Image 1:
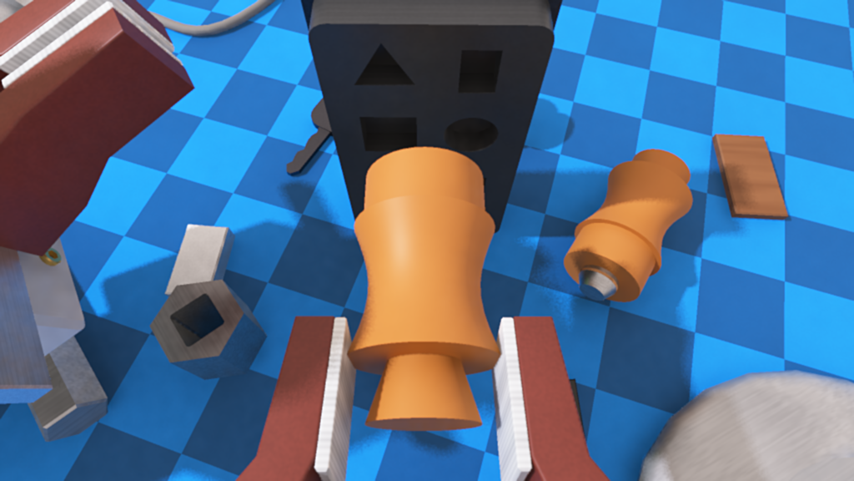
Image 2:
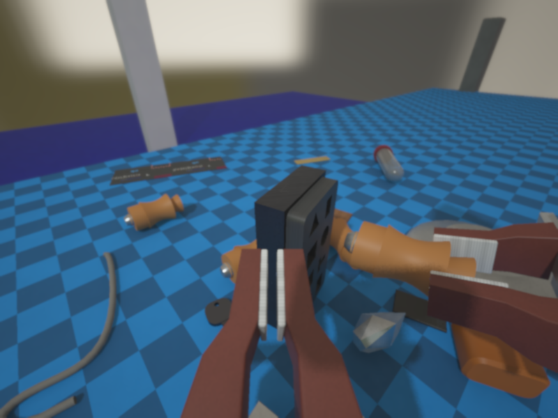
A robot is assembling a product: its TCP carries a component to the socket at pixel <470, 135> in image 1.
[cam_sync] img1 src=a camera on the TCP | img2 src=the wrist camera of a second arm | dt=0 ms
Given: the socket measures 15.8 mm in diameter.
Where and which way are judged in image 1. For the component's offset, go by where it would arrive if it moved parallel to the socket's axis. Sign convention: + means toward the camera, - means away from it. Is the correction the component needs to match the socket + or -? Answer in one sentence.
The correction is -.

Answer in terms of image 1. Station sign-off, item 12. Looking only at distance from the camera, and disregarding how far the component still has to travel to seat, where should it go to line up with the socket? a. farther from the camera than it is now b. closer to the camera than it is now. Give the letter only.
a

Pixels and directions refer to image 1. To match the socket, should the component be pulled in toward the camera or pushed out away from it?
Pushed out

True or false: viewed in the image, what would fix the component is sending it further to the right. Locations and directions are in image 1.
True
